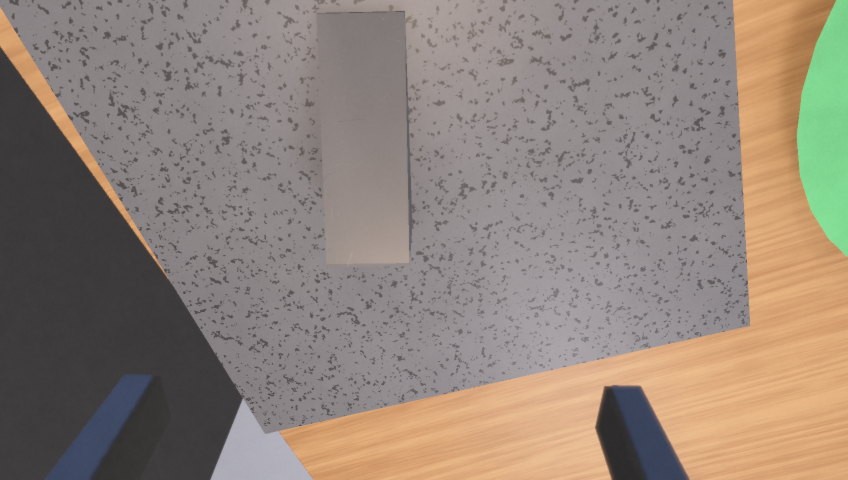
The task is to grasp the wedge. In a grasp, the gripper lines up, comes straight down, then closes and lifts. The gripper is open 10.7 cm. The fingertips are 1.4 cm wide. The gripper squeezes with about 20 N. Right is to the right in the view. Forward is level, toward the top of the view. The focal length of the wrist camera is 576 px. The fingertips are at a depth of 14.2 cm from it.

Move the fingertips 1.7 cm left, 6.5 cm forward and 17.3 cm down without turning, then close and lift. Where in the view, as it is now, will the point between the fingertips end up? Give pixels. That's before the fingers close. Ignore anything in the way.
(369, 20)

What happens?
The fingers miss it, and close on air.
